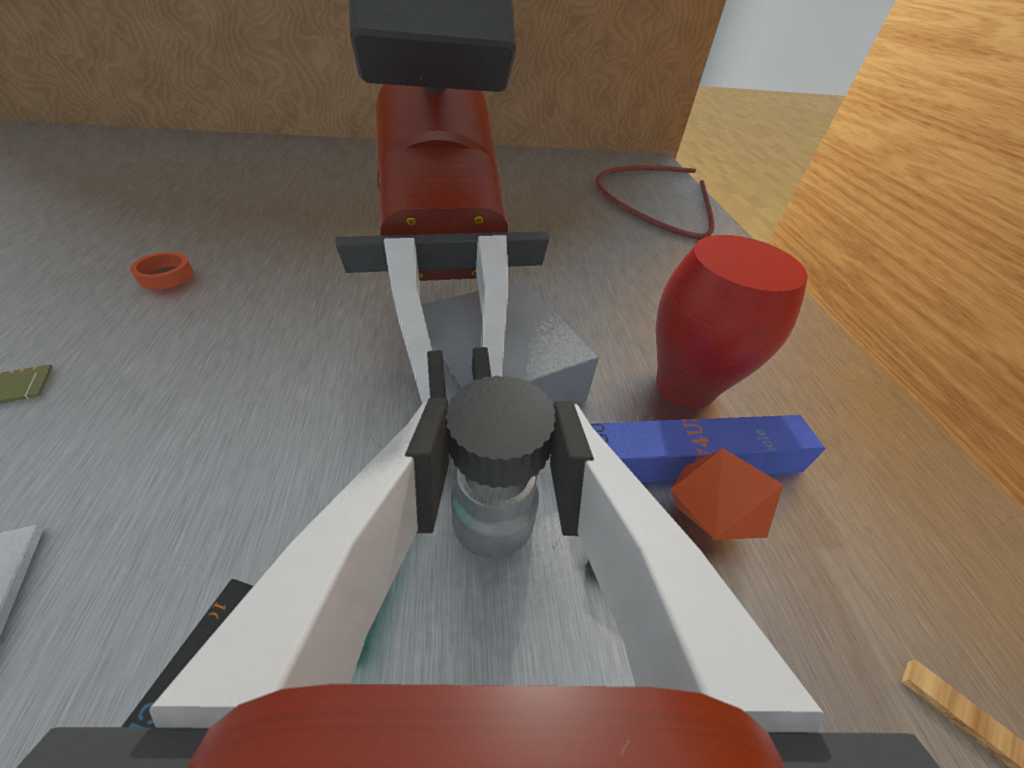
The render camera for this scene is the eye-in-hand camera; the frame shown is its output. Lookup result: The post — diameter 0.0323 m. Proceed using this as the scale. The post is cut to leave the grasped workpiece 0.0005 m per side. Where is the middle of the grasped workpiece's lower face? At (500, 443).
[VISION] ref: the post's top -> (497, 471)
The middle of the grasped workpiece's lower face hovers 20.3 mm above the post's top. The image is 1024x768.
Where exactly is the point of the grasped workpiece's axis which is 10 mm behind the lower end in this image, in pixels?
(500, 426)

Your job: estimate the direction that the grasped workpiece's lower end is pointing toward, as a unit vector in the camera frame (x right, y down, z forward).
[-0.03, 0.70, 0.71]

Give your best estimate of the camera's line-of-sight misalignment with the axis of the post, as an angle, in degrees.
33

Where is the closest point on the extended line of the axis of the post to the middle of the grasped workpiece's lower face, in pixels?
(500, 440)

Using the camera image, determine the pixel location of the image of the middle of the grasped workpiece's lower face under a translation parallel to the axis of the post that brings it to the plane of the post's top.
(497, 473)

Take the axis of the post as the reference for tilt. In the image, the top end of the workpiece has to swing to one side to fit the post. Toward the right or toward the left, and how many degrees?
Toward the right, 2°

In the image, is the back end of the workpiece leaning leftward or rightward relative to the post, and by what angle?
Leftward, 2°

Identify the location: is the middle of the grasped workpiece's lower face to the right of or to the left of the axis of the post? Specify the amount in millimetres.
0 mm

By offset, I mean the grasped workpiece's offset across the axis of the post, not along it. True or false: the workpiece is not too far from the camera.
True

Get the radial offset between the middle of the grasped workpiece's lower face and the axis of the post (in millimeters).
1
